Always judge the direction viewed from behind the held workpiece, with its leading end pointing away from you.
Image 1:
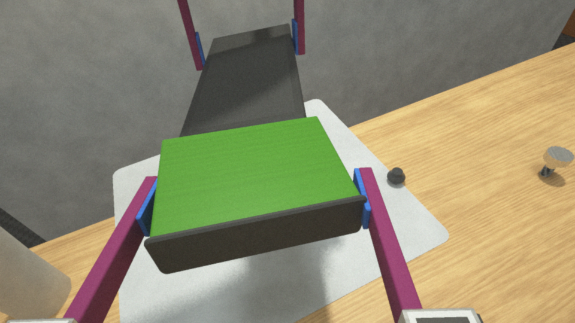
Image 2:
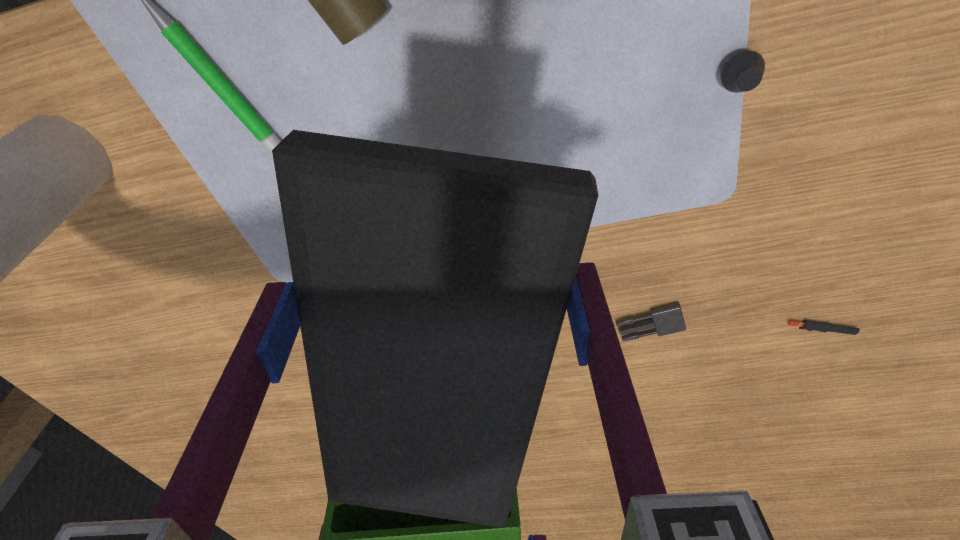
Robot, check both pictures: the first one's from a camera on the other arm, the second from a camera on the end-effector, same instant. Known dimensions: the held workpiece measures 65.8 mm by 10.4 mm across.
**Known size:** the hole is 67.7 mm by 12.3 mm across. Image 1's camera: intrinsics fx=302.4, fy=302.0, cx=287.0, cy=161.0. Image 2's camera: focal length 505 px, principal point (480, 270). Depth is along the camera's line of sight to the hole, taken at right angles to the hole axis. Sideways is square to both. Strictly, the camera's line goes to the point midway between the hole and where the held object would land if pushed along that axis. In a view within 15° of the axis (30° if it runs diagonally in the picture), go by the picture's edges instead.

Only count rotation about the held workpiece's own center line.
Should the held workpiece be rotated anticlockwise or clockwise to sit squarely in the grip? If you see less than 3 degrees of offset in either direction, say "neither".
anticlockwise
